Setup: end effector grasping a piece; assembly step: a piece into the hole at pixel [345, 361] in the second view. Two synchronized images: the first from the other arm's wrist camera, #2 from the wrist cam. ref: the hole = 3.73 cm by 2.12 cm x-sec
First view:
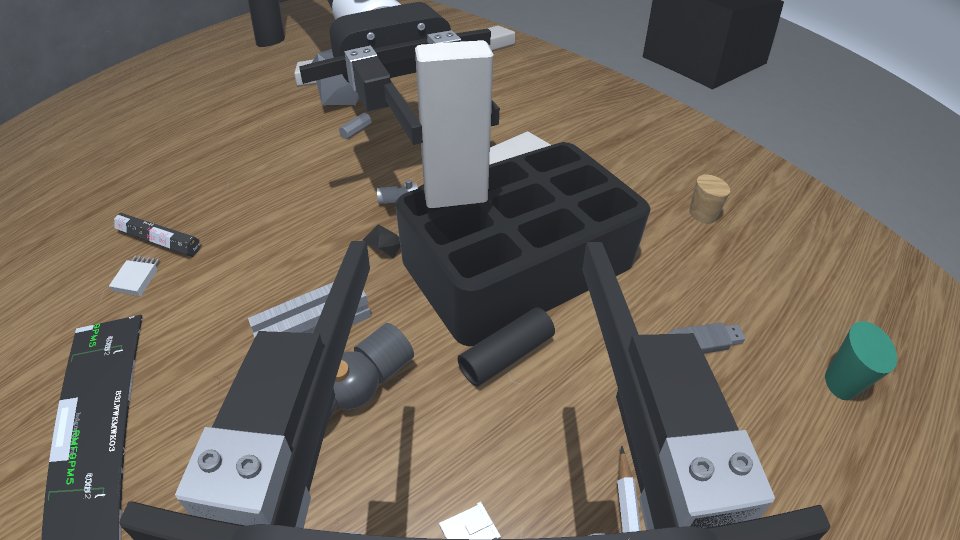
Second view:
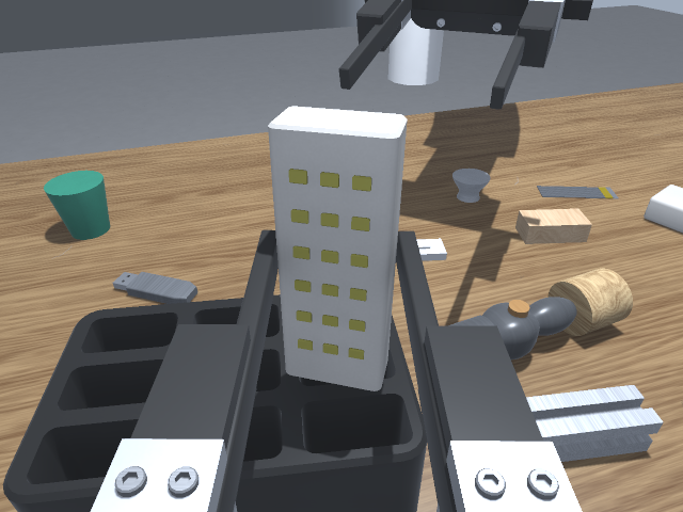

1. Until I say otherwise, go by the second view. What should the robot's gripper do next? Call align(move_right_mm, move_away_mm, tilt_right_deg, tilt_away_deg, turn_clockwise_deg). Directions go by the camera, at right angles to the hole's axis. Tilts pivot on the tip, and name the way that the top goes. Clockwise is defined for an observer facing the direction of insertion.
align(3.1, 12.2, -1, -3, -21)
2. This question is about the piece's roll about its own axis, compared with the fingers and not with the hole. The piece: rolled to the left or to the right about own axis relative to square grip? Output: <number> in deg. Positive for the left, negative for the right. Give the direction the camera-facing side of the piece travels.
14
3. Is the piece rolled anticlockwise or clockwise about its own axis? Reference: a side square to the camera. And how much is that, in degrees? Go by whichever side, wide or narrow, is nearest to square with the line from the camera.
clockwise, 14°
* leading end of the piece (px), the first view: (455, 195)
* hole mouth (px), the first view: (459, 224)
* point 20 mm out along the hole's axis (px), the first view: (458, 196)
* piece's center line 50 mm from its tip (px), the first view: (454, 121)
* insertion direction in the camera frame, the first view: [-0.01, 0.69, 0.72]
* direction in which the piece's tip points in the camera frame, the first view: [-0.01, 0.66, 0.75]
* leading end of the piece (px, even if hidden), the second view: (337, 366)
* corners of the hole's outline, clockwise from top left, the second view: (297, 346), (387, 338), (397, 377), (299, 387)
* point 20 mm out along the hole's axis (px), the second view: (345, 324)
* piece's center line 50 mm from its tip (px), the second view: (338, 248)
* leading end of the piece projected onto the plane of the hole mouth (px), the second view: (337, 386)
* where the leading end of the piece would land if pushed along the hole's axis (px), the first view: (455, 210)
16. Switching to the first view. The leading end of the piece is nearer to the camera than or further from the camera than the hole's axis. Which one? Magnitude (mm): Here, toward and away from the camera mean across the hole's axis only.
further, 12 mm
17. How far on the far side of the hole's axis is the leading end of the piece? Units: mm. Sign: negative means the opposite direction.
12
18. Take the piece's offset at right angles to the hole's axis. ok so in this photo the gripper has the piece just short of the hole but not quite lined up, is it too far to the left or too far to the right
too far to the left
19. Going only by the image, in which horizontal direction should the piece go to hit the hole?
Rightward
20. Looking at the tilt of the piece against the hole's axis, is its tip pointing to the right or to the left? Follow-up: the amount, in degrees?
0°
